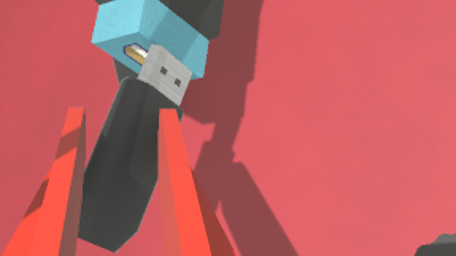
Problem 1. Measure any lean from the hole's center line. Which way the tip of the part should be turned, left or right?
It should be turned to the left.
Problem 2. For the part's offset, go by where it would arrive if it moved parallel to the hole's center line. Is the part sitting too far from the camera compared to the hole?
No
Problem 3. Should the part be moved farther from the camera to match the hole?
Yes
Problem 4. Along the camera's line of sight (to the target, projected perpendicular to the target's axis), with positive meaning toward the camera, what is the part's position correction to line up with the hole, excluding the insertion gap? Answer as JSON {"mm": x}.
{"mm": -6.9}
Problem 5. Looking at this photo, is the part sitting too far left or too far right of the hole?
It's sitting too far right.
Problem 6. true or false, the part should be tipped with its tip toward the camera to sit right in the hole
false
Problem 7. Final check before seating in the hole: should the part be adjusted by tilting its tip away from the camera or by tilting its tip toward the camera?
It should be adjusted by tilting its tip 11° away from the camera.
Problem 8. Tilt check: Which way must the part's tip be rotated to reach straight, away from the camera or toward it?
The tip must be rotated 11° away from the camera.
